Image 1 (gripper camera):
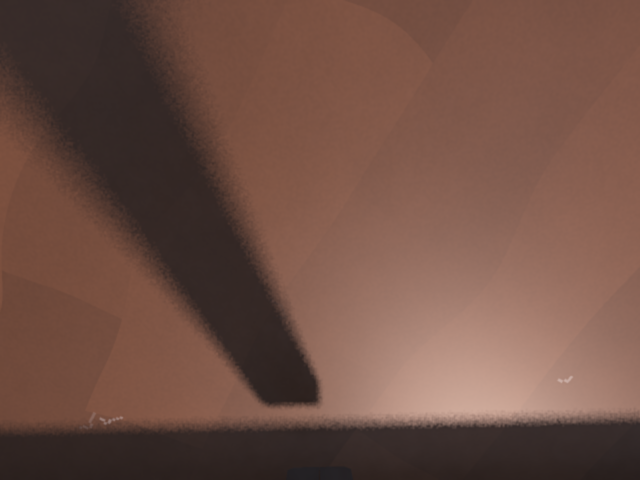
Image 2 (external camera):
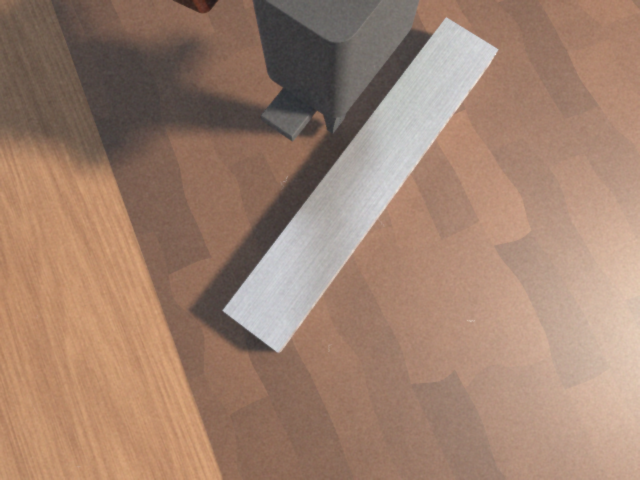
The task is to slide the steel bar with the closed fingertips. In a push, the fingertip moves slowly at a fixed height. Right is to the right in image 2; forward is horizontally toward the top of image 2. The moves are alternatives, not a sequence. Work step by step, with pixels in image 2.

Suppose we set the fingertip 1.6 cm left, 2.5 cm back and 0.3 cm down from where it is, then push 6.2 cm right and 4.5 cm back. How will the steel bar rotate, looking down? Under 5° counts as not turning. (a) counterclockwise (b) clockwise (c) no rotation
Center of mass: [366, 178]
Path: [311, 161] to [404, 225]
Looking along the push, its line passes 1.2 cm right of the center of mass.
Pushing on the right turns it counterclockwise.
Answer: a

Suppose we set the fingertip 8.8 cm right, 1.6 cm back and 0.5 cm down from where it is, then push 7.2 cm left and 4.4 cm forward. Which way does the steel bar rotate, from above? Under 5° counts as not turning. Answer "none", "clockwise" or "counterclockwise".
Center of mass: [366, 178]
Path: [462, 148] to [358, 91]
Looking along the push, its line passes 5.4 cm right of the center of mass.
Pushing on the right turns it counterclockwise.
Answer: counterclockwise
